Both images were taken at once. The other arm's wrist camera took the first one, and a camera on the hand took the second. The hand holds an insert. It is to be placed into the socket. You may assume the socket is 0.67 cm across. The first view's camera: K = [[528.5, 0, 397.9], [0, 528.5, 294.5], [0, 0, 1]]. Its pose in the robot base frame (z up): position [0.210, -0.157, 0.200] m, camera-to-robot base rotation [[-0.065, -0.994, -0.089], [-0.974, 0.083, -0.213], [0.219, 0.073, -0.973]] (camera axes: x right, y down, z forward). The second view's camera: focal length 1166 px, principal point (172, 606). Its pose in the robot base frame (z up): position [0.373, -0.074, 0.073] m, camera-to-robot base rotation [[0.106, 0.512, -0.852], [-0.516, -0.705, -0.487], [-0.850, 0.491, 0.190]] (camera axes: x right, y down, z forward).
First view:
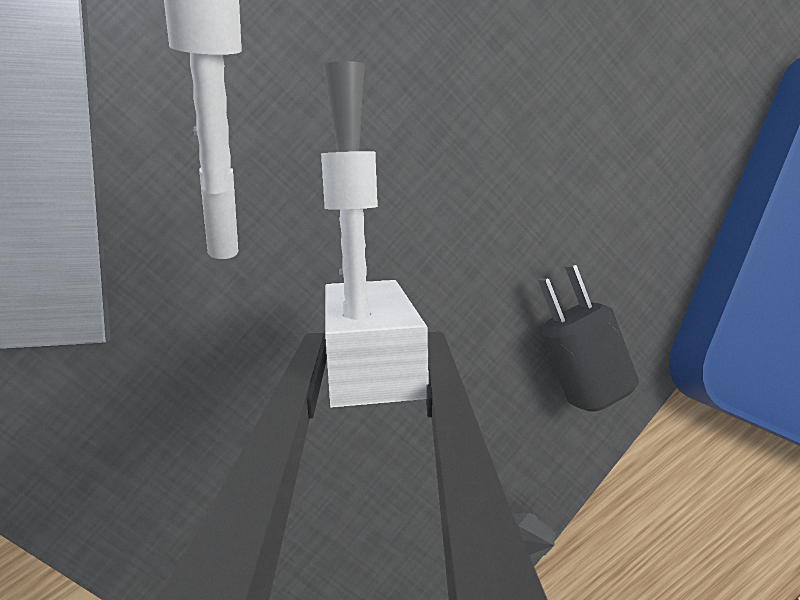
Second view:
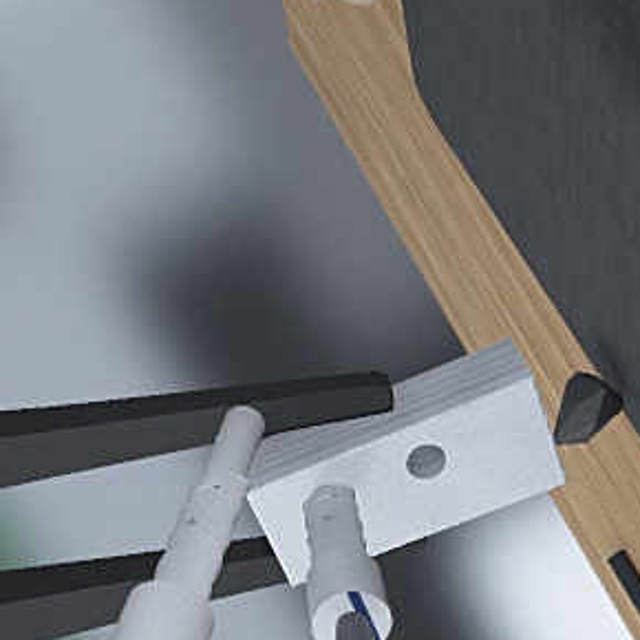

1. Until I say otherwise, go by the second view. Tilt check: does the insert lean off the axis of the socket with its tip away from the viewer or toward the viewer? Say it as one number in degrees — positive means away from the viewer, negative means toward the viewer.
-9

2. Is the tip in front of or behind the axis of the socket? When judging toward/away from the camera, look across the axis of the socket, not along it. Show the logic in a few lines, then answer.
The second view: tip at (245, 421), socket at (426, 462)
The first view: tip at (223, 252), socket at (353, 297)
Let g be the gap along the axis, d the offset away from the second view's camera, and s the offset to the right in the second view
s ≈ -26.2 mm
In the second view it looks -14.7 mm out along the axis: 0.5 g + 0.86 d + 0.11 s = -14.7
In the first view it looks 11.0 mm out along the axis: 0.97 g - 0.03 d + 0.22 s = 11.0
Solving: g = 16.6 mm, d = -23.4 mm
So: In front
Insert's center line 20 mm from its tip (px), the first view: (215, 159)
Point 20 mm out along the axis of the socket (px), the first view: (348, 221)
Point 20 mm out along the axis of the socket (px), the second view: (447, 523)
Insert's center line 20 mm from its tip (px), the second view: (210, 511)
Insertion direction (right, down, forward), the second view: [0.01, -0.58, 0.82]
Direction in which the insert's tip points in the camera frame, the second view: [0.28, -0.72, 0.63]
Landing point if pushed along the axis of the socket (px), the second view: (241, 376)
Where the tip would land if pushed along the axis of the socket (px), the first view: (231, 328)

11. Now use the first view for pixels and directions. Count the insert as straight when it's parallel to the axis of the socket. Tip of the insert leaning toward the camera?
No

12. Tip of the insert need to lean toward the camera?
Yes

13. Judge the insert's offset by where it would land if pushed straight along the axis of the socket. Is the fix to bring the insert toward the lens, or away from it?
Away from the lens, 19.9 mm.

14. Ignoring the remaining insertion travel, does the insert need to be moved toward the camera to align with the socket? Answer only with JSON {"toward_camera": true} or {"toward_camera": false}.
{"toward_camera": false}
